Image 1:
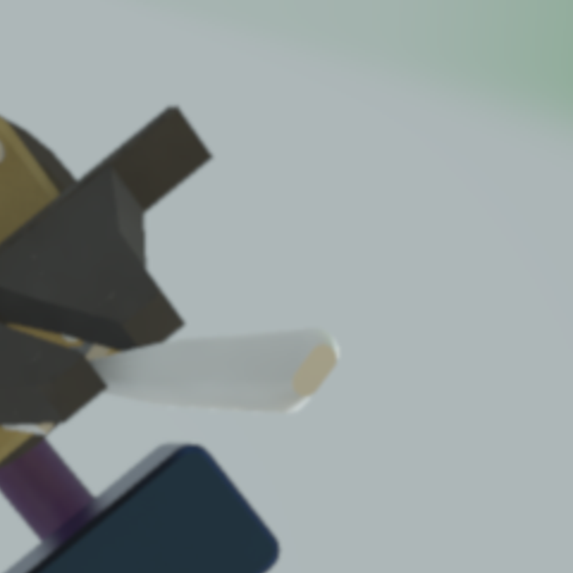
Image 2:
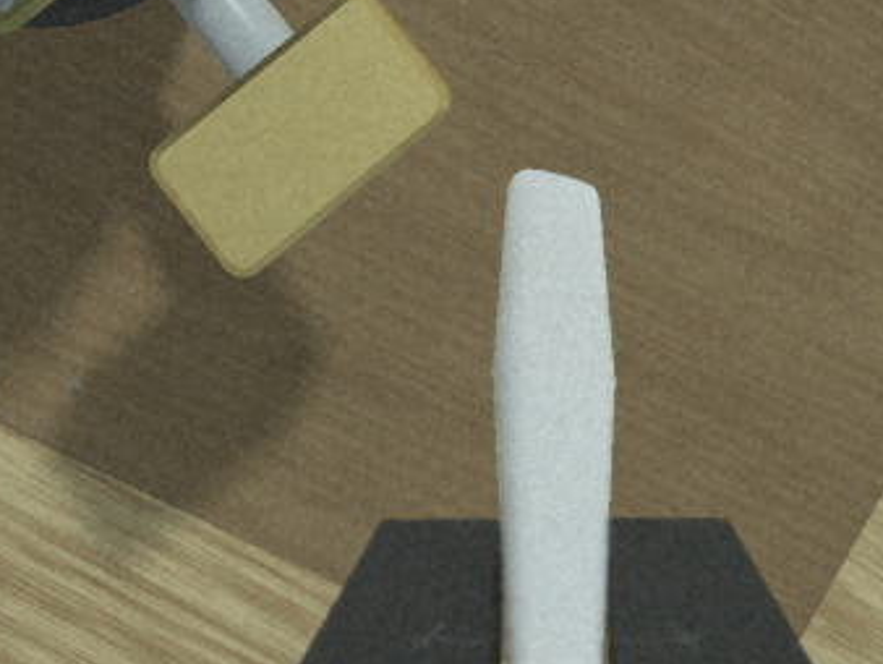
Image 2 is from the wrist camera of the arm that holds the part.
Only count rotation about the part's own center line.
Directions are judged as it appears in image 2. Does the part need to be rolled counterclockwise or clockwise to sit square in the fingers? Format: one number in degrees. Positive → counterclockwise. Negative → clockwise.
15
